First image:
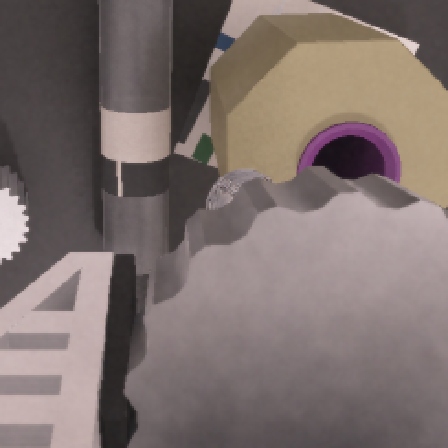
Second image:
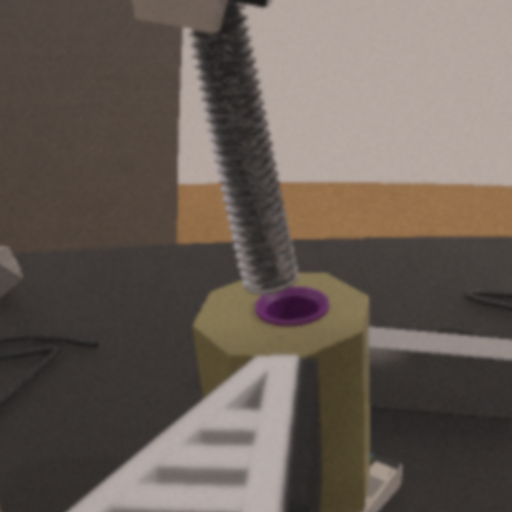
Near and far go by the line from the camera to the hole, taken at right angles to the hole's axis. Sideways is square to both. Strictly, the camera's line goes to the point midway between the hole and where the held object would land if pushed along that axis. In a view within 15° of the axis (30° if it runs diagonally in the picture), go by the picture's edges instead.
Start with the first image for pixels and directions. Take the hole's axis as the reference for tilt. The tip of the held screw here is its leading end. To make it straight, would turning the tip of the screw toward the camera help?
Yes
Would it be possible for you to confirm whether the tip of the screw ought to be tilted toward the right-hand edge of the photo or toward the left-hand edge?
It ought to be tilted toward the right-hand edge.
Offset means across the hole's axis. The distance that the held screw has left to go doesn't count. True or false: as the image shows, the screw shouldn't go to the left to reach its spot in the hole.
True
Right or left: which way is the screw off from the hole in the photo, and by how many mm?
Left, 23.3 mm
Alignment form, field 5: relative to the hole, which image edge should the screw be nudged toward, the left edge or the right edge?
Right edge
